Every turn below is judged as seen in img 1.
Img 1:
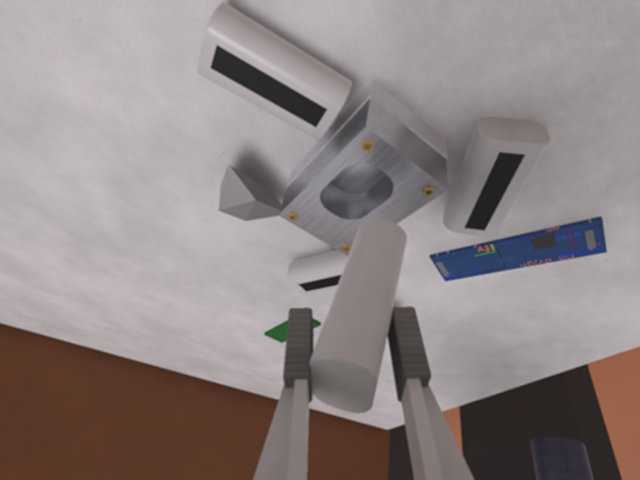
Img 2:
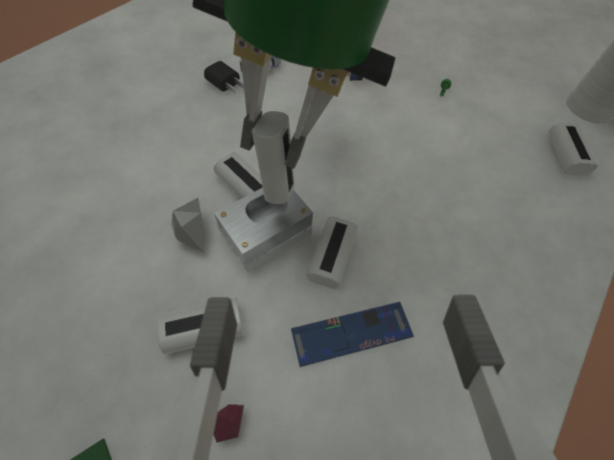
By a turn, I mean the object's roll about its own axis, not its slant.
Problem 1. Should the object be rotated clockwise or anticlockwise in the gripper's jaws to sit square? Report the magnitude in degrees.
1.1 degrees anticlockwise

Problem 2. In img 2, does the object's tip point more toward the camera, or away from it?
away
